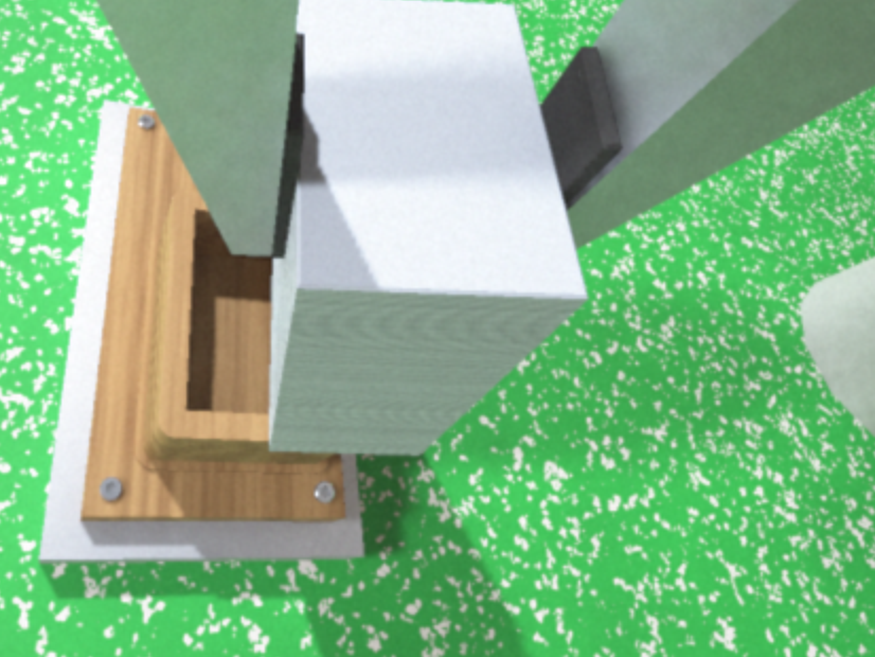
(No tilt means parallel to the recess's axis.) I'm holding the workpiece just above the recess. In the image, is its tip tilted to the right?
Yes

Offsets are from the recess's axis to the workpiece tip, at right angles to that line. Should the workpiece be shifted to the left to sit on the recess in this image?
Yes

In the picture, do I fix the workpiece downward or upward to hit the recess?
Fix it upward in the picture.

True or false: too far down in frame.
True

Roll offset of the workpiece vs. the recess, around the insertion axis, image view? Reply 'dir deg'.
cw 2.7
